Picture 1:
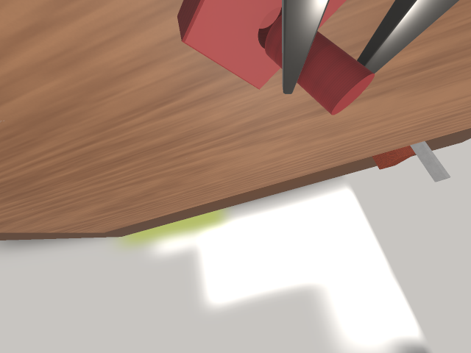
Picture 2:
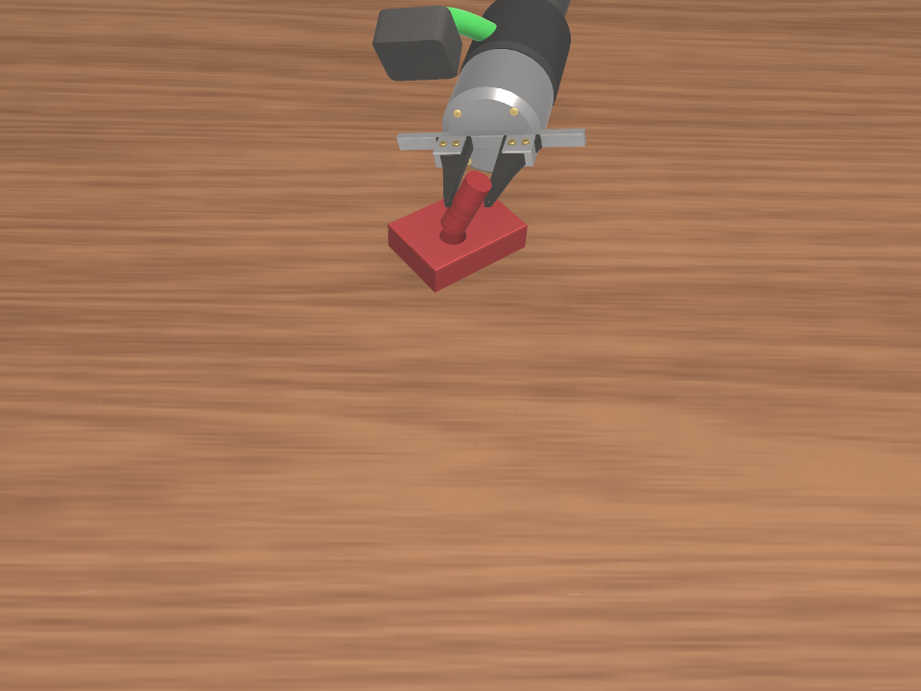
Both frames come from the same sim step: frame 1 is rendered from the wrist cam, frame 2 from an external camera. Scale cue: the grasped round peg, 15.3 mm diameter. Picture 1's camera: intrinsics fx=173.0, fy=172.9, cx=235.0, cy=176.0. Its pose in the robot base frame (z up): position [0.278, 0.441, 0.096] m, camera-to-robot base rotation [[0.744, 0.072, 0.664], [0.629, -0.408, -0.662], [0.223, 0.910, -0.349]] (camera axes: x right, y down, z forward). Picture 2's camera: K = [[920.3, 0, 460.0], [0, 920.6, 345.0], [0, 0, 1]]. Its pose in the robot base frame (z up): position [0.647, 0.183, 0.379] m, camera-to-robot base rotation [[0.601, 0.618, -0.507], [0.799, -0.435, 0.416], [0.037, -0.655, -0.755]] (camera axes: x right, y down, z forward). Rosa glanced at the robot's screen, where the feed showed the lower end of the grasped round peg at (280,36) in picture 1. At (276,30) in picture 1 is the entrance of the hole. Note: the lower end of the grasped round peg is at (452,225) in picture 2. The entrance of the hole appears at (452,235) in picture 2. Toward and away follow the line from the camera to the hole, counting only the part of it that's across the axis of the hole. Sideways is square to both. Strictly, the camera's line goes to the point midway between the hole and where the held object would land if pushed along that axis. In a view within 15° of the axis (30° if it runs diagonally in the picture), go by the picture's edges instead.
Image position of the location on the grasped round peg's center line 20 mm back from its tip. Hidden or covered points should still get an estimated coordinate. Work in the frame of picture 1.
(315,65)
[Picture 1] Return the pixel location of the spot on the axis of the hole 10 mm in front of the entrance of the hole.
(283,45)
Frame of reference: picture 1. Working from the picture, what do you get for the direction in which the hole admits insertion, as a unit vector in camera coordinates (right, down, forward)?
[-0.22, -0.91, 0.35]
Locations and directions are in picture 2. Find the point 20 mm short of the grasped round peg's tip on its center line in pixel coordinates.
(466,202)
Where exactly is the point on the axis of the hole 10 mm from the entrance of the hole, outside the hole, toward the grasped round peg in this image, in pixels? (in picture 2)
(453,222)
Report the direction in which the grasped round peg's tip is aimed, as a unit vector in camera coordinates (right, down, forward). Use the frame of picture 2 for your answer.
[-0.38, 0.54, 0.75]
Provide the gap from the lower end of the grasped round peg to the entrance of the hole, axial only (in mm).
6.4
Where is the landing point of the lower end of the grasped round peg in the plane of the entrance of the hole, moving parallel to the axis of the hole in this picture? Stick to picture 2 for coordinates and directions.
(452,233)
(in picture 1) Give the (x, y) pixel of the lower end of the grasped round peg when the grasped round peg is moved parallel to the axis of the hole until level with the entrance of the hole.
(275,26)
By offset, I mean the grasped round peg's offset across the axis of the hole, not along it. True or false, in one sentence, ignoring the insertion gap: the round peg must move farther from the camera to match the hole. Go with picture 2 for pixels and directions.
False, it must not move farther from the camera.
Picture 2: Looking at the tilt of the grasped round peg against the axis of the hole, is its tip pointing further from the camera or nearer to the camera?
Further
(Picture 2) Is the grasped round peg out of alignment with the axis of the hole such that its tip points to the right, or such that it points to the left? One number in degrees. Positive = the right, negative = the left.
-20
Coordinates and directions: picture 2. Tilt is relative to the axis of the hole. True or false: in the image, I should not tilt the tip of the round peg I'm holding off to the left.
True
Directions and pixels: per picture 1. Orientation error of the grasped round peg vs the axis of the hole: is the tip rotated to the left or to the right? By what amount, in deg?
16° left
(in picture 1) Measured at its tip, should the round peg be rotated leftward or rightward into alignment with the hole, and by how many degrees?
Rightward, 16°
